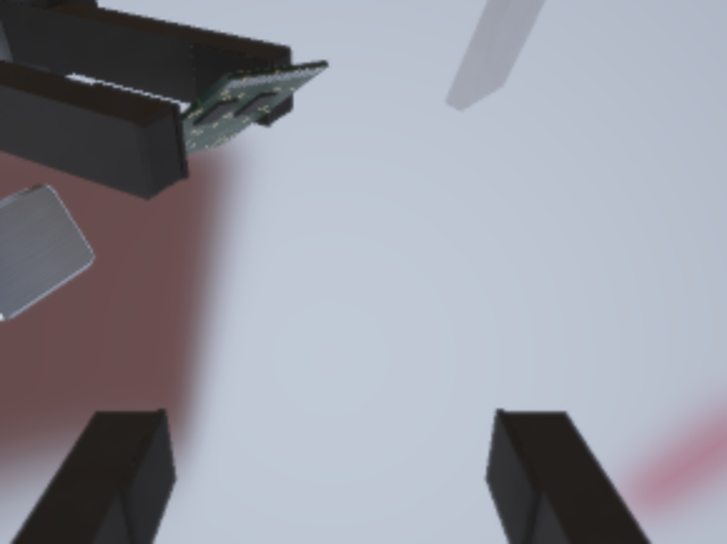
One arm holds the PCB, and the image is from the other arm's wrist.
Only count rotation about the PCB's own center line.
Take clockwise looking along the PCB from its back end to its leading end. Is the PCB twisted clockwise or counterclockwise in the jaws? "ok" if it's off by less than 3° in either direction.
Counterclockwise

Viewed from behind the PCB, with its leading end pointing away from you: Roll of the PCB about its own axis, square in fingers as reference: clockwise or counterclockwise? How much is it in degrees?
11° counterclockwise
